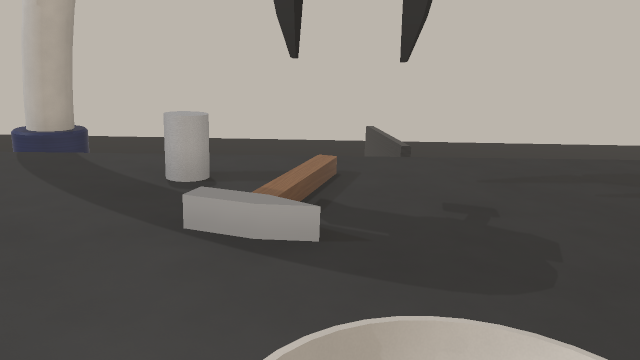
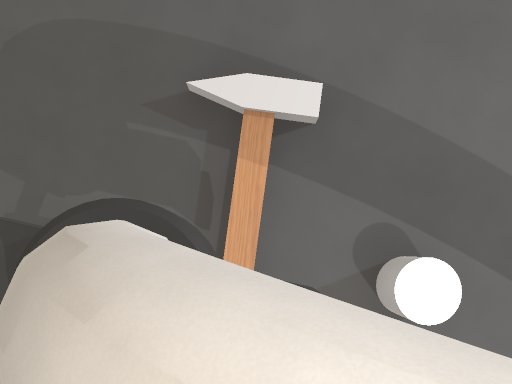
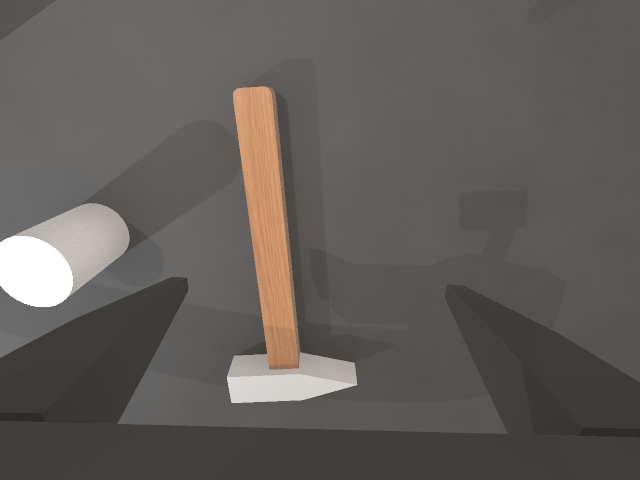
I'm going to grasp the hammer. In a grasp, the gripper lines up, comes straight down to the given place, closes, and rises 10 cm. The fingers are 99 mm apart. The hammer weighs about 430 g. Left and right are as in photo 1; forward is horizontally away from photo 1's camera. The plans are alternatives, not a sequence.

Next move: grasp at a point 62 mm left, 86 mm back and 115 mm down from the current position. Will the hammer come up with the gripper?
Yes

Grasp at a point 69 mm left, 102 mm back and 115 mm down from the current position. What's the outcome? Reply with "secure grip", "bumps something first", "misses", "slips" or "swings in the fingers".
secure grip

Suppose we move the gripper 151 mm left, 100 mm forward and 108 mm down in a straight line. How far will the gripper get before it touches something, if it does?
All the way

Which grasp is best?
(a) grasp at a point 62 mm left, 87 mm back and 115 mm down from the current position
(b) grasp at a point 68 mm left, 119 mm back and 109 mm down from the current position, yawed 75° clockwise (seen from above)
(a)

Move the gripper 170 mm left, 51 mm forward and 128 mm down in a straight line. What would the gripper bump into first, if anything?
The steel cylinder
